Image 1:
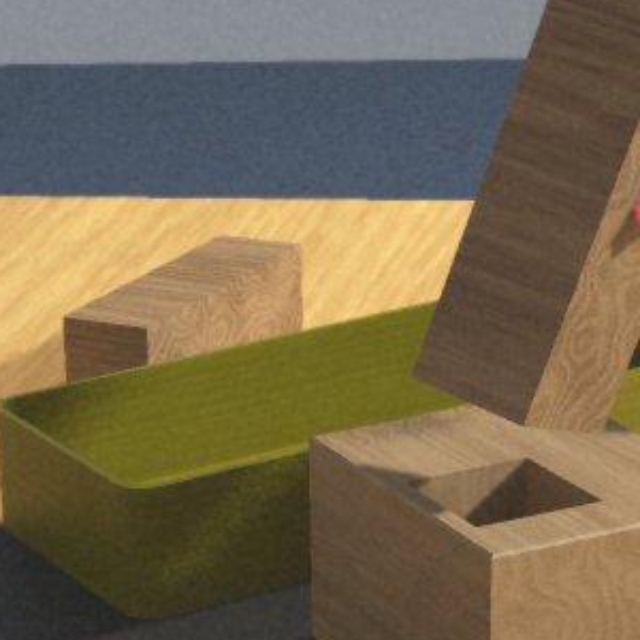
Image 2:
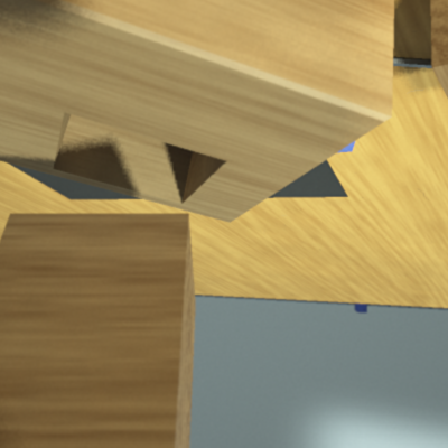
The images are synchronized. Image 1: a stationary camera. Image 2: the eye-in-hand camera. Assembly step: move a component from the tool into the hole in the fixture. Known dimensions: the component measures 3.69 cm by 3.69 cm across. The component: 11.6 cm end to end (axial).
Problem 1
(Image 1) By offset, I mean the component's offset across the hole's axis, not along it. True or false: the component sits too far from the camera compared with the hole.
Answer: False

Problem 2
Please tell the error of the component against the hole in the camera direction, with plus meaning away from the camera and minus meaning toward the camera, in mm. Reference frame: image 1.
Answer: -1.0 mm

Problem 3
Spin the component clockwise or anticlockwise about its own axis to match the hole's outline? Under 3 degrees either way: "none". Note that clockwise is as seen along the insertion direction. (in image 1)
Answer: clockwise

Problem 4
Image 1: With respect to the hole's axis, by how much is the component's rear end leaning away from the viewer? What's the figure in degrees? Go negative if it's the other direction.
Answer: 11

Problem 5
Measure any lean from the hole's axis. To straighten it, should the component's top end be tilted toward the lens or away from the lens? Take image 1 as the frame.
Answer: Toward the lens, 11 degrees.

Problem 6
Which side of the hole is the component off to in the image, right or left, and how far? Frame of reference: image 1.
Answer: Right, 0.6 mm

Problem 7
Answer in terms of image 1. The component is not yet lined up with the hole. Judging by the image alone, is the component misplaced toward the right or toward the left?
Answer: Toward the right

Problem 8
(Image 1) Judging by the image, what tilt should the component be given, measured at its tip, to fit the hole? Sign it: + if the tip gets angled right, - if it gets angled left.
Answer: 19°

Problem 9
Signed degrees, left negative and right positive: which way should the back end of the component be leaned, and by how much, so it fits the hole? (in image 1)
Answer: -19°

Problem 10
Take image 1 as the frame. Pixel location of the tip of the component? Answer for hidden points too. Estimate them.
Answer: [505, 405]

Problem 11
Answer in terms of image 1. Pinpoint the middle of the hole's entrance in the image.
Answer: [502, 491]

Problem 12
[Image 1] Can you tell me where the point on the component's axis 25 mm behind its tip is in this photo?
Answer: [539, 315]

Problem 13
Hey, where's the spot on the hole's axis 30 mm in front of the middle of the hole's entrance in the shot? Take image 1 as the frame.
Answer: [503, 385]

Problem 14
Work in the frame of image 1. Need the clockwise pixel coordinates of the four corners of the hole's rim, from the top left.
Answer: [405, 482], [527, 457], [603, 501], [476, 527]

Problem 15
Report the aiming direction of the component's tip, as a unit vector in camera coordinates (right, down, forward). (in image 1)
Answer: [-0.27, 0.92, 0.29]

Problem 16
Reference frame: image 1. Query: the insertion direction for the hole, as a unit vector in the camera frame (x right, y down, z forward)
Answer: [0.09, 0.92, 0.38]

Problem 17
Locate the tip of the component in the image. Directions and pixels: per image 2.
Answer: [112, 263]

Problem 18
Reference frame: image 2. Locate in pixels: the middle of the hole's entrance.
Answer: [132, 165]

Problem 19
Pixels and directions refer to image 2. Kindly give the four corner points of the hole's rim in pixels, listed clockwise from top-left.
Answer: [64, 112], [227, 161], [181, 203], [53, 169]

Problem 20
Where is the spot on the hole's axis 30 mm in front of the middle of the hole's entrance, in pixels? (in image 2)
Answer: [101, 285]

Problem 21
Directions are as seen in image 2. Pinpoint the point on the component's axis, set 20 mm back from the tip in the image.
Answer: [97, 348]

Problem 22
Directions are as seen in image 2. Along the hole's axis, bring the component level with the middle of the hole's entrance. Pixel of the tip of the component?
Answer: [137, 166]

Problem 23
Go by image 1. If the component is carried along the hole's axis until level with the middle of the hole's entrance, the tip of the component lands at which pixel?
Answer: [504, 492]

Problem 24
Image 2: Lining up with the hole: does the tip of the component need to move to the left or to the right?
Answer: left

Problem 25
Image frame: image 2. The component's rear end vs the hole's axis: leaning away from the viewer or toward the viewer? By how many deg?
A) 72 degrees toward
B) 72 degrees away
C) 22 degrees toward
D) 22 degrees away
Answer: C

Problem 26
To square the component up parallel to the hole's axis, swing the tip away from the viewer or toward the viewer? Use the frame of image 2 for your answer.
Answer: toward
